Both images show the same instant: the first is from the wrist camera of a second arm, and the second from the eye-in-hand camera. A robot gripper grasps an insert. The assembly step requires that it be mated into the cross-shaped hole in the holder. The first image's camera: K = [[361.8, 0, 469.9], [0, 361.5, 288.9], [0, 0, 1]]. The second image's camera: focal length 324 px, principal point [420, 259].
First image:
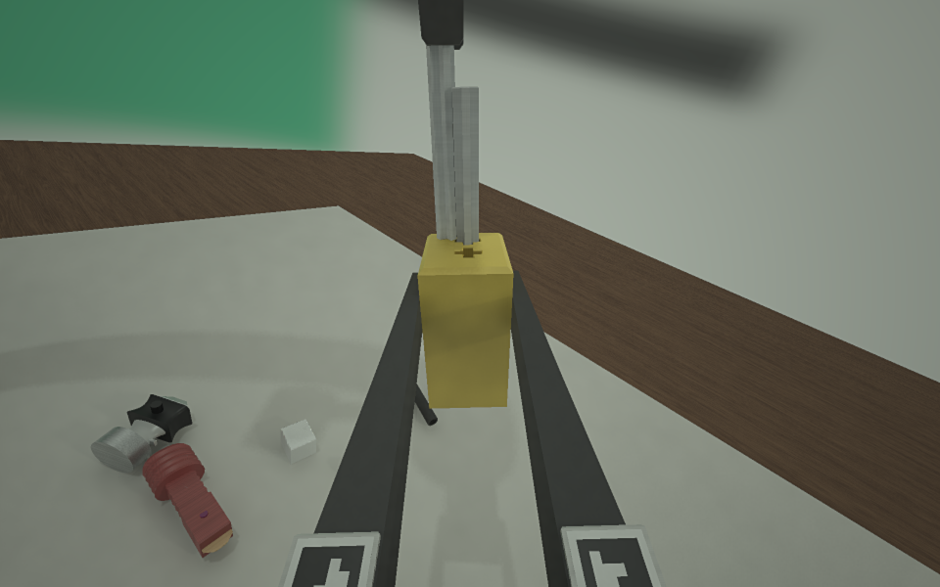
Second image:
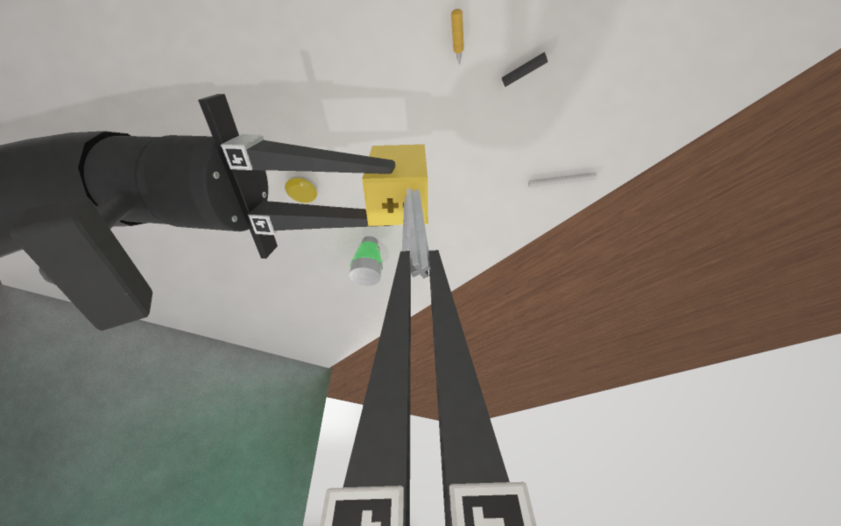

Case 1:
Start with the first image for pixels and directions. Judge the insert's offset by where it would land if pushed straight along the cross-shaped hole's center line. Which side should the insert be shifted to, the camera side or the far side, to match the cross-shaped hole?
The camera side, 15.3 mm.

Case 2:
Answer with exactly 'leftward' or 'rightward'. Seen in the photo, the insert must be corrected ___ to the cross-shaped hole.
rightward

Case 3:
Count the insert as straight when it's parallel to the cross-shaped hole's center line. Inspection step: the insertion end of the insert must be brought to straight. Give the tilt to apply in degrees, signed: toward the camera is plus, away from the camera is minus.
-3°

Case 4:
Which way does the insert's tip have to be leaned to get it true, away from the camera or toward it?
Away

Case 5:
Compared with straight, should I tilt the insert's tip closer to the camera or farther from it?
Farther from the camera.
